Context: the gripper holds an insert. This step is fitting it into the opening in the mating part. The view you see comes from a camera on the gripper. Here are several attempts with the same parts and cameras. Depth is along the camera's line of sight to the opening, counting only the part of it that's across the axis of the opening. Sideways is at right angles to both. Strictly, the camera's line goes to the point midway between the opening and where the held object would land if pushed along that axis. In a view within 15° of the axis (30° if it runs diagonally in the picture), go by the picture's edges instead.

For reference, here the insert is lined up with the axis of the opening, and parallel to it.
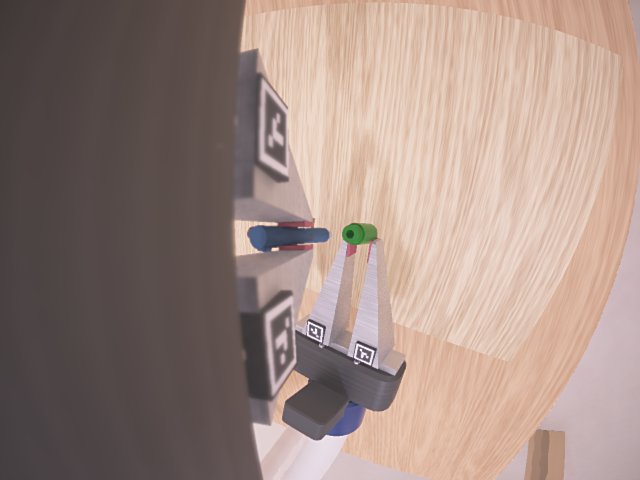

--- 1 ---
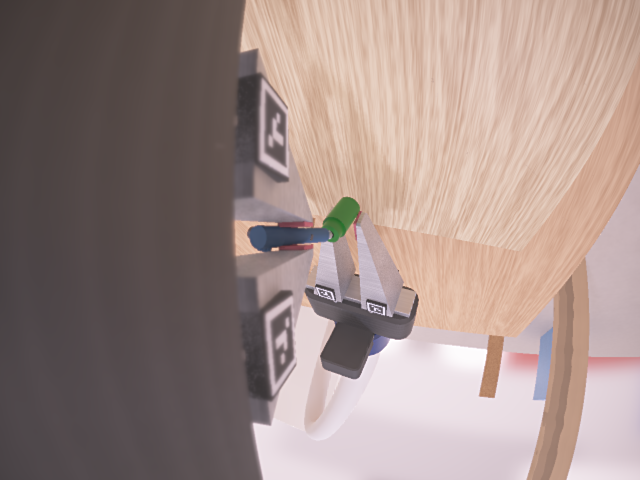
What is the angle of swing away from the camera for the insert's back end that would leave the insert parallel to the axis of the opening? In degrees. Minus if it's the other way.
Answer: +26

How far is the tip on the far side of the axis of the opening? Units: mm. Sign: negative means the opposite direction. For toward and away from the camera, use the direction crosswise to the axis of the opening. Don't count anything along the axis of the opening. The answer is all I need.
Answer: -1.9

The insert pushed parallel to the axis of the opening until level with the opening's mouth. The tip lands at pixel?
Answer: [330, 232]

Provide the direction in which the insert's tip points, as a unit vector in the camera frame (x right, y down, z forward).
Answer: [0.53, -0.03, 0.85]

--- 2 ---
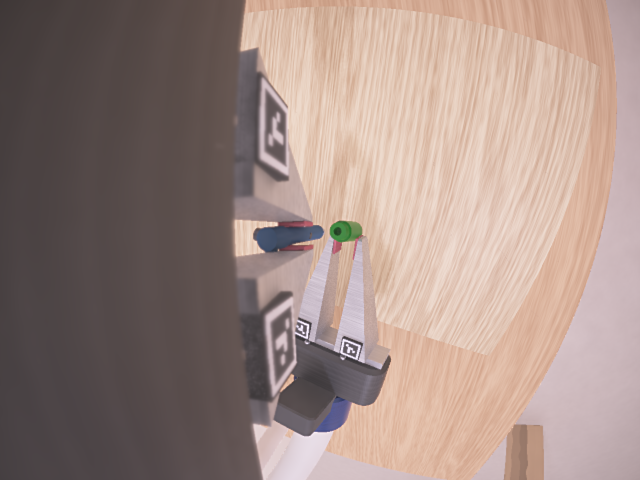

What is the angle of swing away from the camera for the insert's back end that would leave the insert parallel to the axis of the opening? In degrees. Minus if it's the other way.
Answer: +4

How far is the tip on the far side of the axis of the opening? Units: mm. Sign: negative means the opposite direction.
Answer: -2.3

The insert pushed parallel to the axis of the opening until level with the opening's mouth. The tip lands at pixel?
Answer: [340, 231]

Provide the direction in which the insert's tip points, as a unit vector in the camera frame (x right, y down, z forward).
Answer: [0.38, -0.08, 0.92]

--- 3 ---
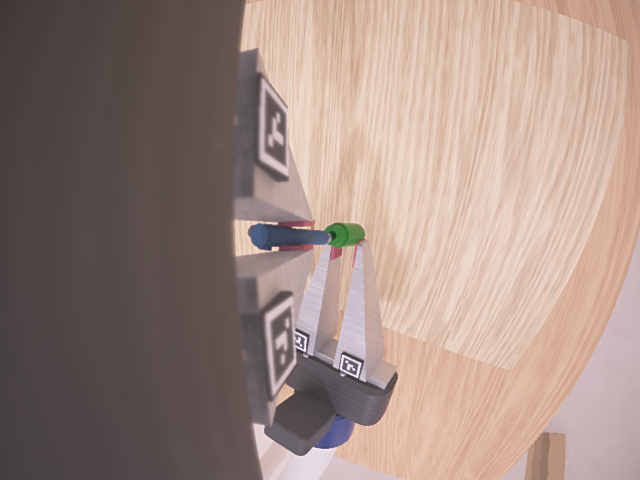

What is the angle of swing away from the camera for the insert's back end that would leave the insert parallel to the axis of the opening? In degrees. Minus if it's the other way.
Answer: +1

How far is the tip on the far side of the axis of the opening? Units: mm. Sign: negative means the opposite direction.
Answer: +0.2

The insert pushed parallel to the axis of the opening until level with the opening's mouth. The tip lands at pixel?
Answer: [331, 237]

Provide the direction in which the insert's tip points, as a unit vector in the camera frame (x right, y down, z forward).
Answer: [0.51, 0.01, 0.86]

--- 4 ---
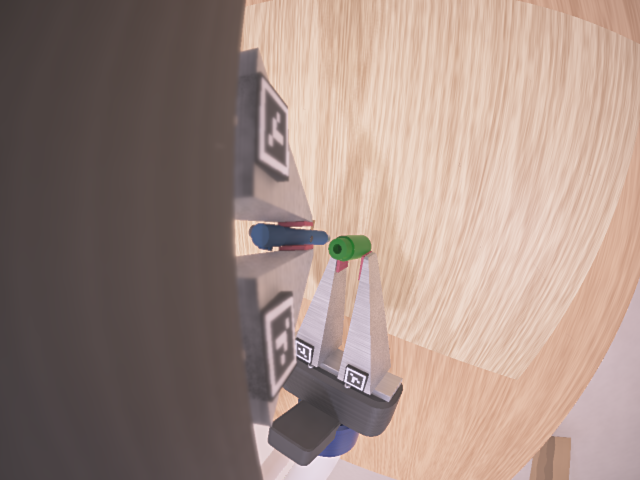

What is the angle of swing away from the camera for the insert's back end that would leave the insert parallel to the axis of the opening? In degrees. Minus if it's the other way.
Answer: +4

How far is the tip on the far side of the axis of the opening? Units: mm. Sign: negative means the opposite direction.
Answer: +5.4

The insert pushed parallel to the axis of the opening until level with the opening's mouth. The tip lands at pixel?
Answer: [328, 238]

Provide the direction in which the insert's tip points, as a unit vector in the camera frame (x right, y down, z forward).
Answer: [0.49, 0.02, 0.87]

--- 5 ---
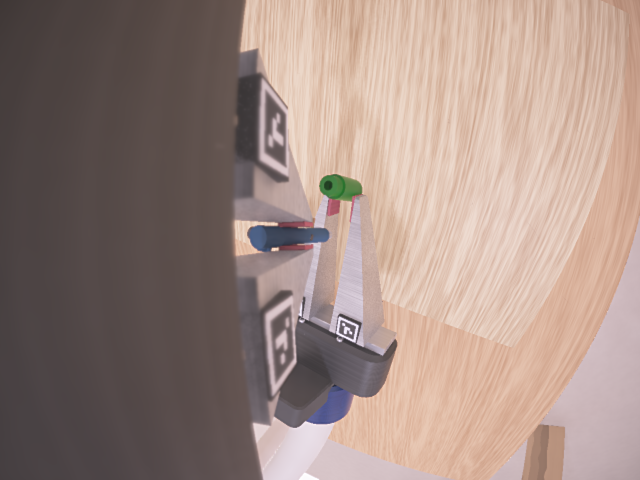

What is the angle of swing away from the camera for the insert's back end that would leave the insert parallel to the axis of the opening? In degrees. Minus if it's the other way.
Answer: 0

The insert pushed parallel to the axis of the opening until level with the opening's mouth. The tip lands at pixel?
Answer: [328, 234]

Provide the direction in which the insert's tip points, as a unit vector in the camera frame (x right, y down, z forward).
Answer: [0.53, -0.03, 0.85]

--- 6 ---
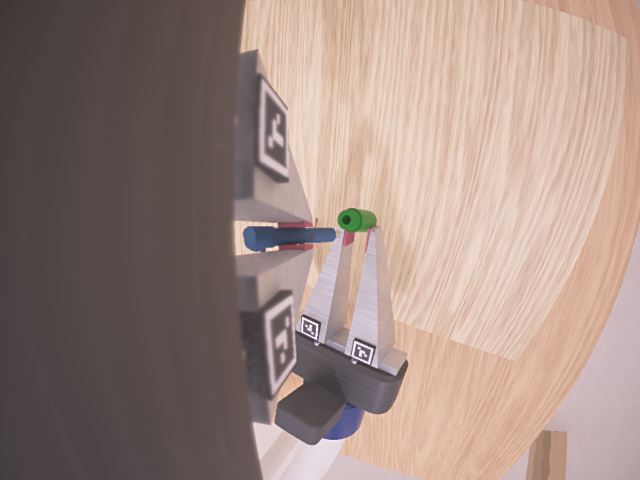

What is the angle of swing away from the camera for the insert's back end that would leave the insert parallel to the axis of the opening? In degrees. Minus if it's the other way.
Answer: -12

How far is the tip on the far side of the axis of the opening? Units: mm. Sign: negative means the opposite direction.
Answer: -0.8

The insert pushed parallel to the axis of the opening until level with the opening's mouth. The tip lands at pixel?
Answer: [347, 234]

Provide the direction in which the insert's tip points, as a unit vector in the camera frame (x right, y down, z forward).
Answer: [0.69, -0.04, 0.72]

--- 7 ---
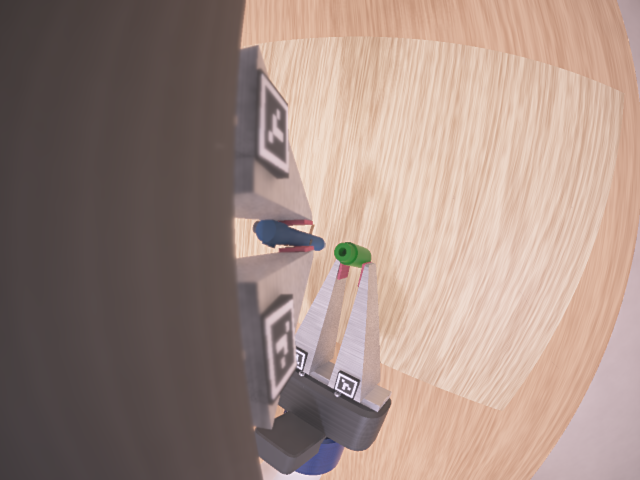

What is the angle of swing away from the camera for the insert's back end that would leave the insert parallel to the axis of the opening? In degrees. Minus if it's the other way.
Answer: +8

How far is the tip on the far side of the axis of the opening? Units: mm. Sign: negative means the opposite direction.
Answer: +3.3

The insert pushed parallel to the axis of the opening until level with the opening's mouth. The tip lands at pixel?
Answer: [338, 249]

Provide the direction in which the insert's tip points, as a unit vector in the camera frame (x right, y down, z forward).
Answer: [0.40, 0.12, 0.91]
